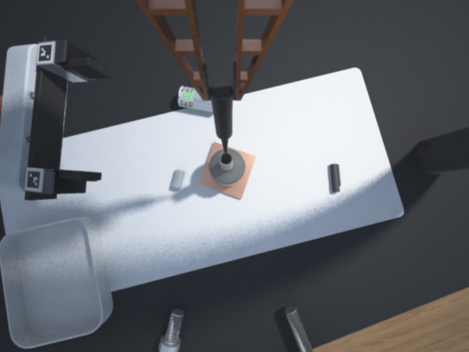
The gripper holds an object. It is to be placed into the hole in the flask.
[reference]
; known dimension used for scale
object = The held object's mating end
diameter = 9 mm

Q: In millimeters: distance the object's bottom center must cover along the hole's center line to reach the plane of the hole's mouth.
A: Hard to tell from nearly end-on: about 0 to 28 mm. A side view would help.

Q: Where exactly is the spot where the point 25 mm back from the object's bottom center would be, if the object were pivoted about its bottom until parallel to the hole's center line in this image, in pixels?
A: x=225, y=150

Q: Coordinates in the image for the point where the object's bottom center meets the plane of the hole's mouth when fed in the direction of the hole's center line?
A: x=225, y=155

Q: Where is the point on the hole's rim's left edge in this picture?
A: x=220, y=158

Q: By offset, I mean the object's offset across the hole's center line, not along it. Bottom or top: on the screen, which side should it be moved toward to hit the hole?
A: bottom

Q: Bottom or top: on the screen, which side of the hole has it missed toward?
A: top

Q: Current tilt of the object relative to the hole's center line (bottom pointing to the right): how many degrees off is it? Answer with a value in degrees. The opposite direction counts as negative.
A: 0

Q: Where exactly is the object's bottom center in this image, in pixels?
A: x=225, y=154

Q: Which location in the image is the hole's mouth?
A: x=225, y=158

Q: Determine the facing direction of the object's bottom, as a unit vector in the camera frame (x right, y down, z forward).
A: [0.00, 0.29, 0.96]

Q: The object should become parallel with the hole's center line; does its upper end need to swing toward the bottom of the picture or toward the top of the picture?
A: down
